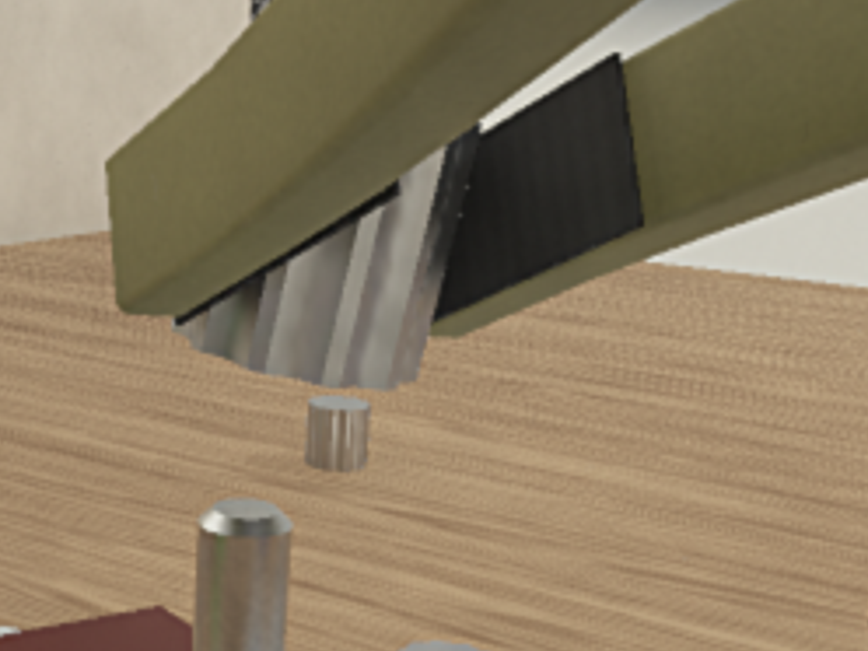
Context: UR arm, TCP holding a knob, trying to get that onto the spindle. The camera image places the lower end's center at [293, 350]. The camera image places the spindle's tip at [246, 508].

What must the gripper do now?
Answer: Swing the knob's back end 9.1 degrees to the left, pivoting on its lower end. Move the knob 3 mm to the left and 1 mm nearer to the camera. Then push it straight on.
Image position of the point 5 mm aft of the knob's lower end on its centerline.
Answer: [307, 291]
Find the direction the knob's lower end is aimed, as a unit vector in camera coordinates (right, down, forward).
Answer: [-0.19, 0.92, 0.34]
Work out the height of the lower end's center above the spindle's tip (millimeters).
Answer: 13
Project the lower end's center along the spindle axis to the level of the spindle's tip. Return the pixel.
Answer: [284, 505]
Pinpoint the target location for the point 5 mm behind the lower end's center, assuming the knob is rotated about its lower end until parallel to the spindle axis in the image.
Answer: [297, 289]
